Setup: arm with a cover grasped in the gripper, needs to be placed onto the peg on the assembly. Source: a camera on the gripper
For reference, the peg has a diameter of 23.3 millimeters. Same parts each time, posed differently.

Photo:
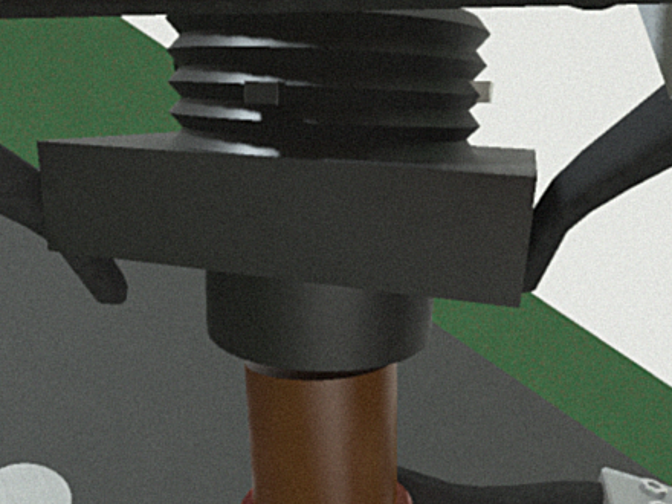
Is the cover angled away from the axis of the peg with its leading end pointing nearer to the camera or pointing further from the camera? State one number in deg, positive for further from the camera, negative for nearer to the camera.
5
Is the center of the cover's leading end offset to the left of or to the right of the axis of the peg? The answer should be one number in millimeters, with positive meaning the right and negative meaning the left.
0
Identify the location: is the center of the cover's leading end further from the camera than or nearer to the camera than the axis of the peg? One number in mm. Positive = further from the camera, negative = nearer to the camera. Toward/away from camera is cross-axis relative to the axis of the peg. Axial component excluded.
0
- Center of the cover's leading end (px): (319, 327)
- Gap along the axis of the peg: 4 mm

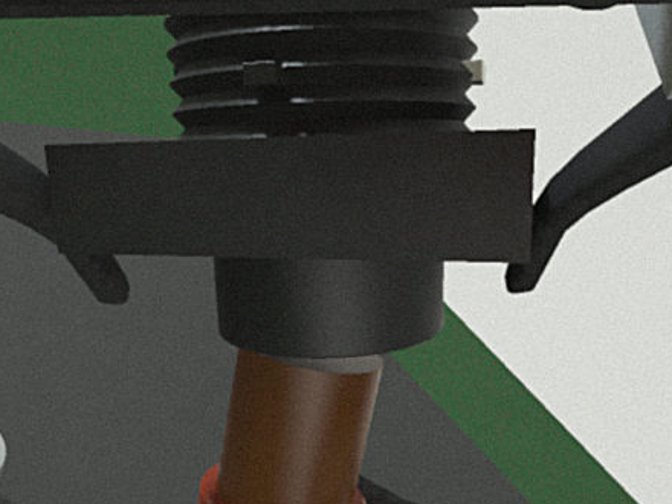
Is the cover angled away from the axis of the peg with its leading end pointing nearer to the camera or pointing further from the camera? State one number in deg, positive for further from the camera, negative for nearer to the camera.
3
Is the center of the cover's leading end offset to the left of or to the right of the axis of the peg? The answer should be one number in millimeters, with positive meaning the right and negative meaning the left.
2
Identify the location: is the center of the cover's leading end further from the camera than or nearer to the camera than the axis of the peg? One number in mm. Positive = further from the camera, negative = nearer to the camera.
-5
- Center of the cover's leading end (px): (331, 324)
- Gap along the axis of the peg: 6 mm

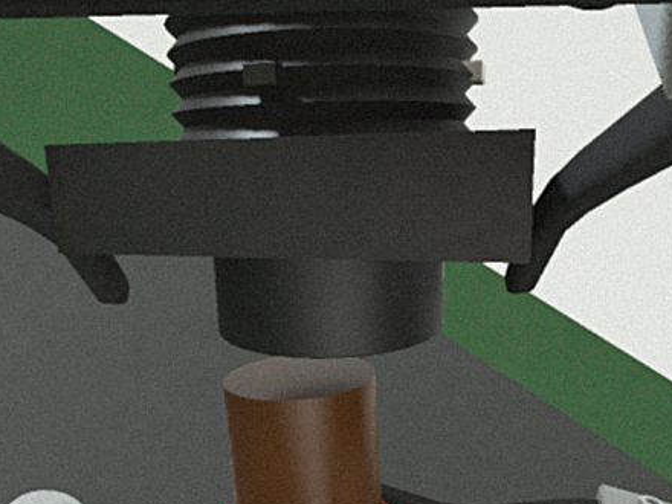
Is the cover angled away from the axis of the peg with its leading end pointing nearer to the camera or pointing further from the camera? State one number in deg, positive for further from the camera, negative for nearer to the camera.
2
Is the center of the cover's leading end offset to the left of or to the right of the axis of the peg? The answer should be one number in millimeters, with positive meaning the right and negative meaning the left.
5
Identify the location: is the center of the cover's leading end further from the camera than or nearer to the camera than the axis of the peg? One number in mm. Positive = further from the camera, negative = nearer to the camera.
0
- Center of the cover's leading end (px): (331, 324)
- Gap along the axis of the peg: 8 mm

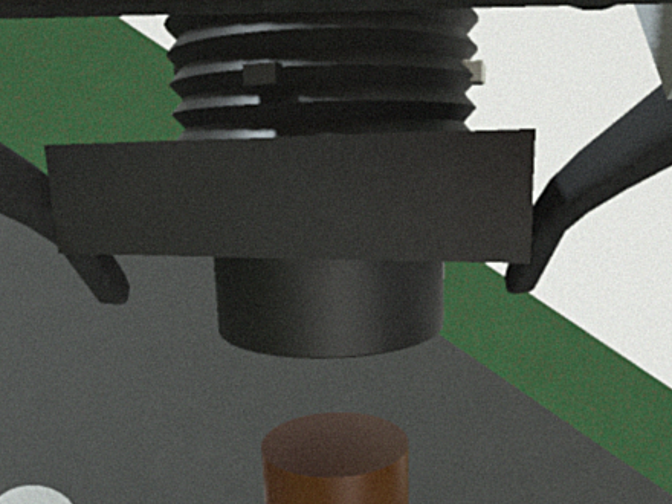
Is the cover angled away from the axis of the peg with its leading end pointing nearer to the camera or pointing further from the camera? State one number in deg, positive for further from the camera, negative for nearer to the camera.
0
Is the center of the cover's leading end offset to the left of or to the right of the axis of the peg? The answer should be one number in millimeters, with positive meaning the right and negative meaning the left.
0
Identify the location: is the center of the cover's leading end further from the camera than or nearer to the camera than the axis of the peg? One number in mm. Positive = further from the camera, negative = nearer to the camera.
0
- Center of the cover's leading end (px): (331, 324)
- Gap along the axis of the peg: 19 mm

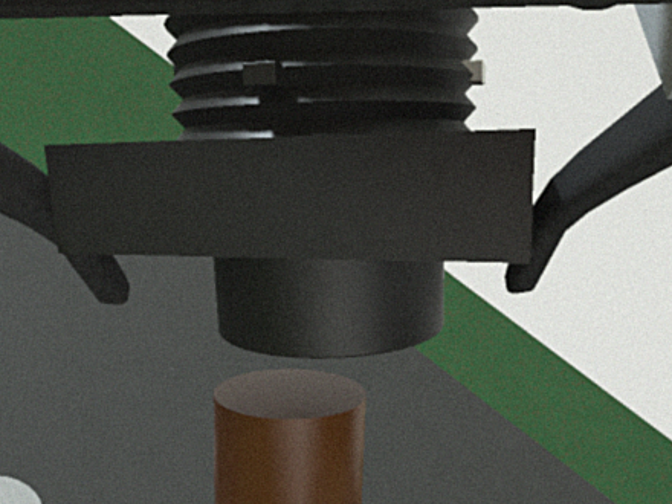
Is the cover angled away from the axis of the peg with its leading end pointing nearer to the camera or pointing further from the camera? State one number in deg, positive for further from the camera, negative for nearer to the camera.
2
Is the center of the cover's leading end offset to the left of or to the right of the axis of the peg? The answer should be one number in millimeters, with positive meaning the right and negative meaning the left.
6
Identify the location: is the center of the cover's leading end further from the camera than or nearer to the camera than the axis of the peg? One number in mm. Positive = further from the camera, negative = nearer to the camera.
0
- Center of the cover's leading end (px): (331, 324)
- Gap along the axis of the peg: 11 mm

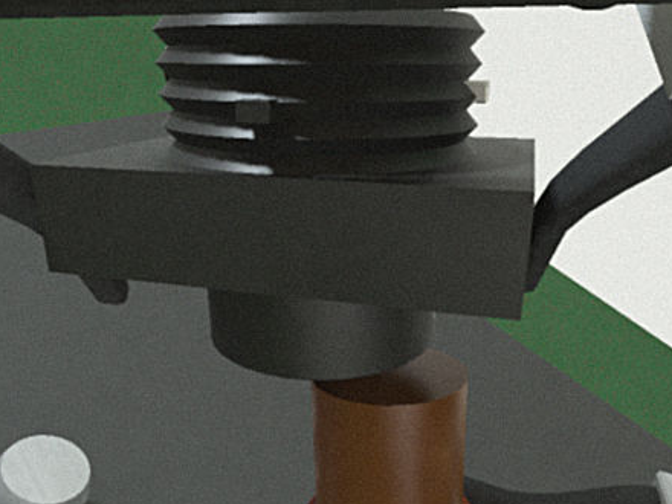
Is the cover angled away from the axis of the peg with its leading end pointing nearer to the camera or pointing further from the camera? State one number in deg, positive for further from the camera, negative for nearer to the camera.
4
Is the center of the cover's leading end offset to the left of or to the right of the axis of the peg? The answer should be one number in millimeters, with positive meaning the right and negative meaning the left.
-10
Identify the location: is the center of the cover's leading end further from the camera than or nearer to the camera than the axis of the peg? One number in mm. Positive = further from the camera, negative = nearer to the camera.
4
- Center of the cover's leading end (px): (323, 329)
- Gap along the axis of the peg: 5 mm

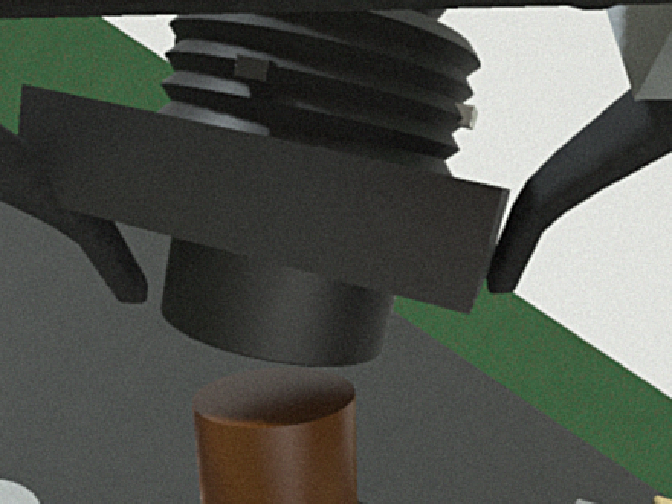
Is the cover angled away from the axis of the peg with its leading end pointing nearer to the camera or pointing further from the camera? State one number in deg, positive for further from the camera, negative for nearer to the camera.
2
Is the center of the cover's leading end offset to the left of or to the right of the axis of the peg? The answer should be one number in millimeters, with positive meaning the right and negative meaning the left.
1
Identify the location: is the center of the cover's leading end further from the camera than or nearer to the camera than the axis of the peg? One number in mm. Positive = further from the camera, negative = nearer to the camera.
7
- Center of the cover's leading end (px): (274, 325)
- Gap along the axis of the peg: 8 mm

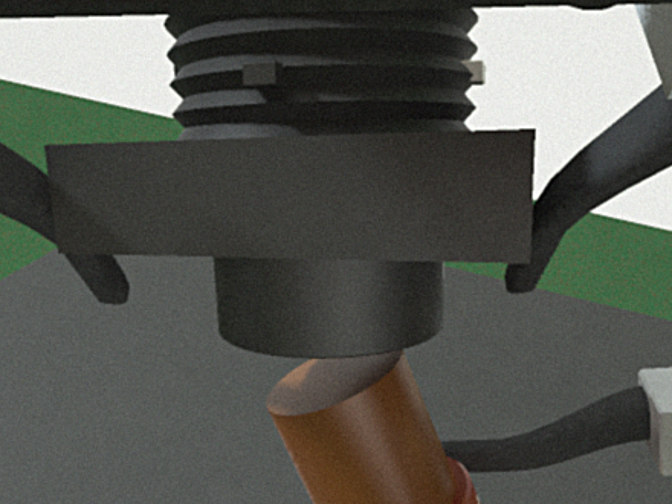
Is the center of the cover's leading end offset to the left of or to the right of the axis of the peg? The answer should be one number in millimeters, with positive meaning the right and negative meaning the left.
3
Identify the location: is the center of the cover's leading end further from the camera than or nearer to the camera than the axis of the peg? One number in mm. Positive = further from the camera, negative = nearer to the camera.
-2
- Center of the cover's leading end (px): (331, 324)
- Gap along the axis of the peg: 8 mm
